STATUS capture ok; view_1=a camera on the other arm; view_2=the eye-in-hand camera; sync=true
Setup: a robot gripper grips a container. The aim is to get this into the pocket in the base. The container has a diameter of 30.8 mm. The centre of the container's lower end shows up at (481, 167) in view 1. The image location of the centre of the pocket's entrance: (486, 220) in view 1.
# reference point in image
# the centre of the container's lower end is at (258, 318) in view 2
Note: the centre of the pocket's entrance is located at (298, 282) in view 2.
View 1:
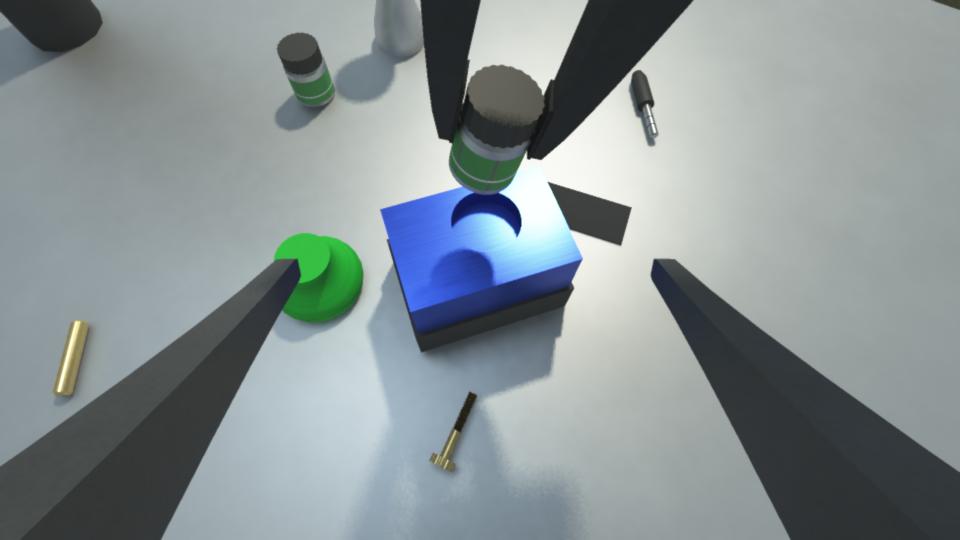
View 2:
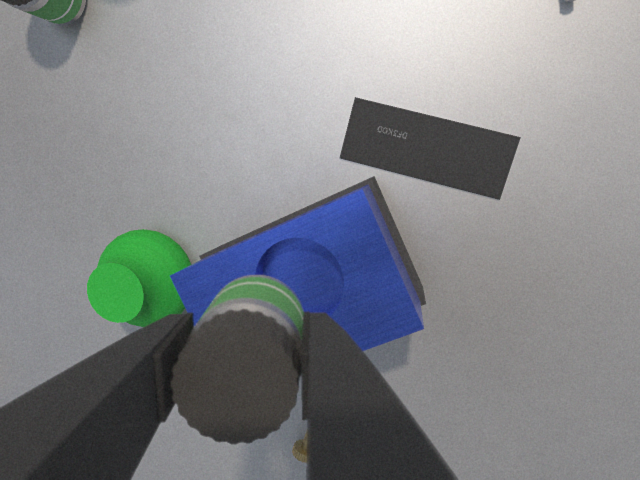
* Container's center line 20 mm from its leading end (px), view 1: (491, 139)

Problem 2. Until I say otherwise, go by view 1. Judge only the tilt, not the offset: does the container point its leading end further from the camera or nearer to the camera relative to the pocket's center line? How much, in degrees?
Further, 1 degree

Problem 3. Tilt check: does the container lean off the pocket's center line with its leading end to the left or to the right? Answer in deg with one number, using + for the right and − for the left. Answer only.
-11

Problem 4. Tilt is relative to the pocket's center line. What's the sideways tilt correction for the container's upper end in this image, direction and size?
Left, 11°
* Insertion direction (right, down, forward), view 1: [-0.01, 0.40, 0.92]
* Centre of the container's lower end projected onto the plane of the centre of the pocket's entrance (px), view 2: (290, 282)
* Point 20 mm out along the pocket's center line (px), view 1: (487, 200)
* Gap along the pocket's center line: 45.7 mm

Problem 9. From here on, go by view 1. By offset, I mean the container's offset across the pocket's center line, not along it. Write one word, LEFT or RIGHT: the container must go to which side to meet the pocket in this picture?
RIGHT
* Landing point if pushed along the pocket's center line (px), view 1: (479, 219)
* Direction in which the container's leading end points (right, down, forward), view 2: [-0.02, -0.17, 0.98]
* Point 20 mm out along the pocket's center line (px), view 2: (287, 296)
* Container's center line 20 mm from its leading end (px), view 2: (249, 343)
